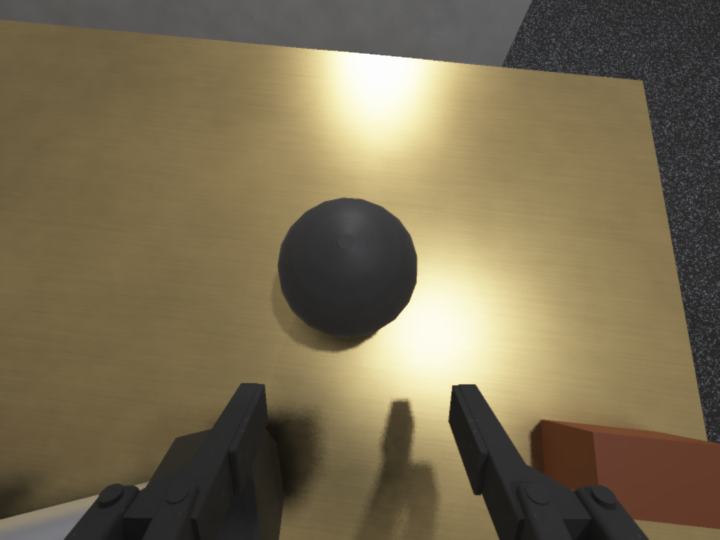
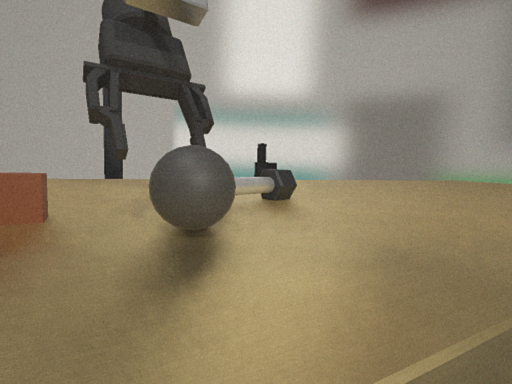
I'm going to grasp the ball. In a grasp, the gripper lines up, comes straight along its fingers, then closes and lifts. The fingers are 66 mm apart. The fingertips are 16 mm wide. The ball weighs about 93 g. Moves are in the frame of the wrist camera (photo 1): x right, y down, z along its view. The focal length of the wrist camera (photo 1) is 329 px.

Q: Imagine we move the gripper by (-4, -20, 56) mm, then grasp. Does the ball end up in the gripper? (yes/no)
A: no
